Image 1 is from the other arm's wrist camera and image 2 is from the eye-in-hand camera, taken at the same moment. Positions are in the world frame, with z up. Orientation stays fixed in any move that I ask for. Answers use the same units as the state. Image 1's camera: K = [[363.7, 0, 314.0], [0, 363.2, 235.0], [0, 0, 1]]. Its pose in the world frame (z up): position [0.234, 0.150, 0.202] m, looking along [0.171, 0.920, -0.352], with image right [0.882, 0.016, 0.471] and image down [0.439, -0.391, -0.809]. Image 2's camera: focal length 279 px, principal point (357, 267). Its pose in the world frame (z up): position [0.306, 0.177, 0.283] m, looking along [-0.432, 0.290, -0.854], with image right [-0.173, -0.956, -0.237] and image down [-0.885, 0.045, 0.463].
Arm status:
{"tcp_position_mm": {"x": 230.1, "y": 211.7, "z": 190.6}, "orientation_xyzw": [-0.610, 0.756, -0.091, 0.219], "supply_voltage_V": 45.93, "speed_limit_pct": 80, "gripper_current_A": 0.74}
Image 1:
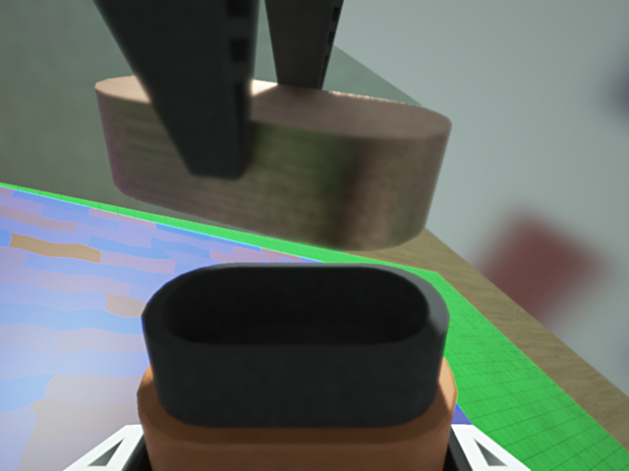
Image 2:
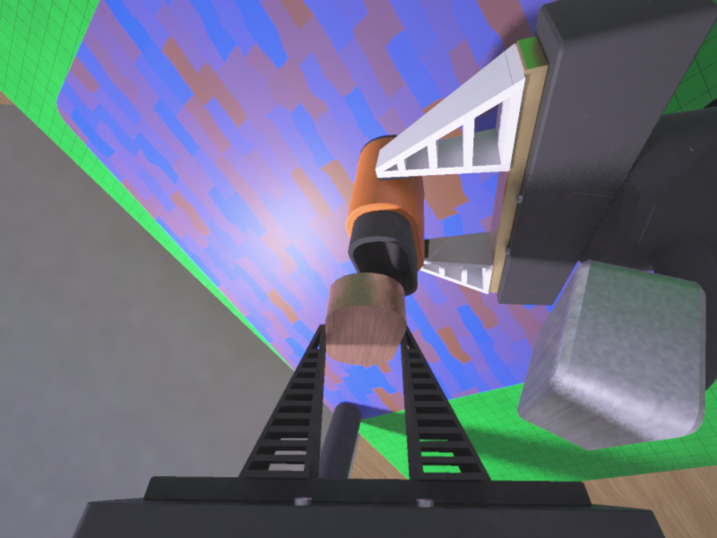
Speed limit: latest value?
80%
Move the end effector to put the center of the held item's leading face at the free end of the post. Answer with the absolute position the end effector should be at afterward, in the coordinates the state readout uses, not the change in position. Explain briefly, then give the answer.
Now at {"x": 230.1, "y": 211.7, "z": 190.6}
Move by {"x": 12.6, "y": -9.4, "z": -12.6}
x: 230.1 + 12.6 = 242.7
y: 211.7 - 9.4 = 202.3
z: 190.6 - 12.6 = 178.0
=> {"x": 242.7, "y": 202.3, "z": 178.0}
